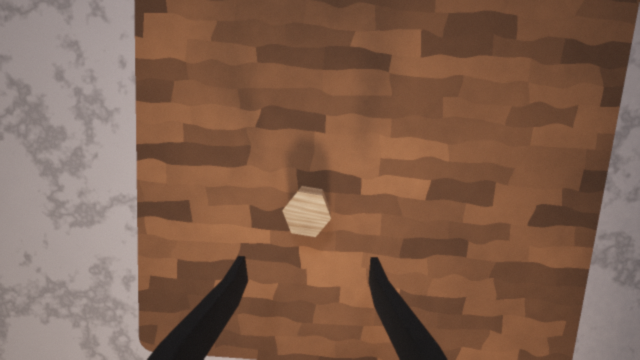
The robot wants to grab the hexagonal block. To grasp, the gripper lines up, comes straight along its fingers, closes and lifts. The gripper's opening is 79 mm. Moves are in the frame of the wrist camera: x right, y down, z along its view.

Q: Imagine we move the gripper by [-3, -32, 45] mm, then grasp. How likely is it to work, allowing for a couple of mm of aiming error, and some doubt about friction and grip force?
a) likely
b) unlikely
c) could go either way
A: a

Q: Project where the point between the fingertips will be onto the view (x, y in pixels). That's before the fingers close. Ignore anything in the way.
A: [307, 211]
